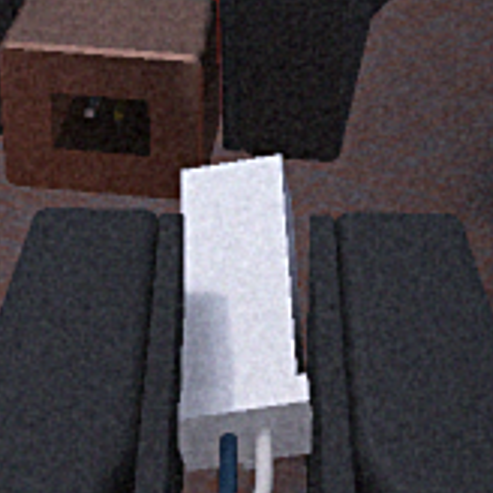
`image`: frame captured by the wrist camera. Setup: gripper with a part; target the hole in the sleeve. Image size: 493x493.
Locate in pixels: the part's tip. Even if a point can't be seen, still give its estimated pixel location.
(237, 181)
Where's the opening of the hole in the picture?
(100, 124)
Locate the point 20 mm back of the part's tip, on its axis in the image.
(245, 402)
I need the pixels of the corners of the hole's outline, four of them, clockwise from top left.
(49, 92), (149, 100), (150, 156), (52, 148)
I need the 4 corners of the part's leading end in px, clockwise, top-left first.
(182, 167), (280, 151), (291, 195), (195, 210)
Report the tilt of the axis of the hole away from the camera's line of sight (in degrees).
37°
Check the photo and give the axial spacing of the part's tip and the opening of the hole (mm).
4.9 mm
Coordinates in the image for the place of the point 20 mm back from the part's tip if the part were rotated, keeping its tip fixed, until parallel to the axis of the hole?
(199, 363)
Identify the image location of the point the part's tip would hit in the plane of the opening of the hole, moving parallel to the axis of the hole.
(244, 145)
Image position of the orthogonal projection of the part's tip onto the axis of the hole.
(87, 159)
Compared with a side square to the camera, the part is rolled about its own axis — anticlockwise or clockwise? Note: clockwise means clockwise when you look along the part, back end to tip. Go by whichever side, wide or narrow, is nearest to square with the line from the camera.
anticlockwise
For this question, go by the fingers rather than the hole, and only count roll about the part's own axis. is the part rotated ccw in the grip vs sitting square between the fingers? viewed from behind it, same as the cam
yes
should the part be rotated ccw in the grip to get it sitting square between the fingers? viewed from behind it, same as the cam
no
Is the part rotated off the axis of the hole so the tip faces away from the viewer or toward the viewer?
toward
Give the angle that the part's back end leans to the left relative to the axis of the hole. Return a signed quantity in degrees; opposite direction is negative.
-11
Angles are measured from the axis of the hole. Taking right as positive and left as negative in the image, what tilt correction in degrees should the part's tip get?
11°
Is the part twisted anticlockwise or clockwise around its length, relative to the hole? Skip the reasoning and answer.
anticlockwise
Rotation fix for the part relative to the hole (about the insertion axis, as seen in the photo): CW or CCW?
CW
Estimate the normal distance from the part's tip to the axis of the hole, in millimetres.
12.4 mm
